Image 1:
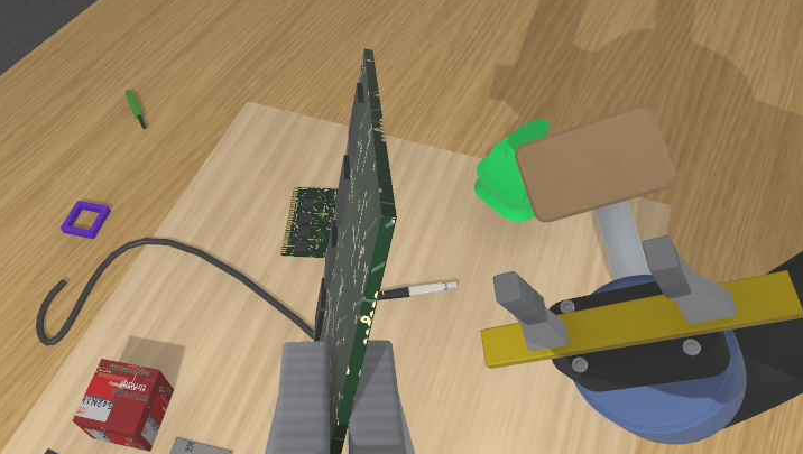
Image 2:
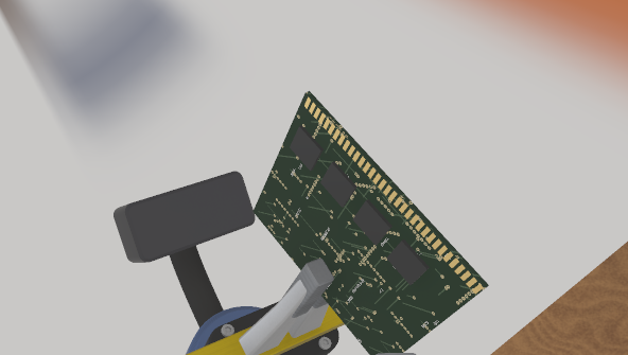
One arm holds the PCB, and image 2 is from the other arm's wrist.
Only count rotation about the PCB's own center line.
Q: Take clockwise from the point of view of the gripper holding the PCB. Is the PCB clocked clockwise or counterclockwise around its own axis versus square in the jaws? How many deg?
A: 10 degrees clockwise
